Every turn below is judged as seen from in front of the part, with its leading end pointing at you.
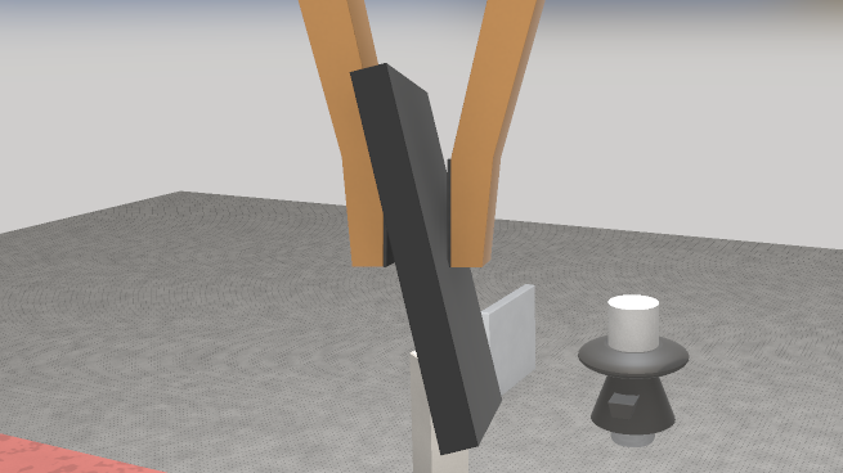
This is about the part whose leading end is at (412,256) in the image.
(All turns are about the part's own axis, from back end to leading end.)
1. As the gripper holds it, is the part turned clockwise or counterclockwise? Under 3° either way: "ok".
Counterclockwise
